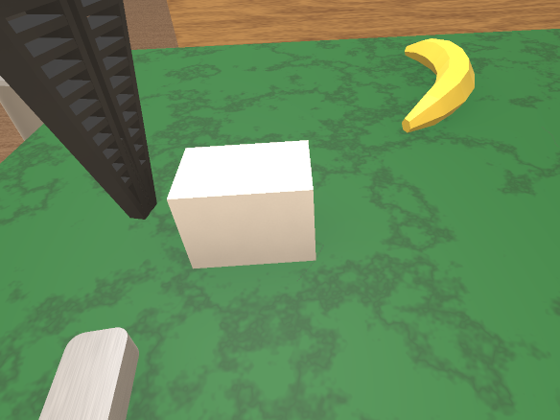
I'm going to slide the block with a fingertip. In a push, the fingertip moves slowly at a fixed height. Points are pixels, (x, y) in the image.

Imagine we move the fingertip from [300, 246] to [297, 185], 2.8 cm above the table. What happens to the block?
It slides, and turns counterclockwise by about 35° (seen from above).

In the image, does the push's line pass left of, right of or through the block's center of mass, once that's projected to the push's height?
Right of it

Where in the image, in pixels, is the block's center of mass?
[250, 204]
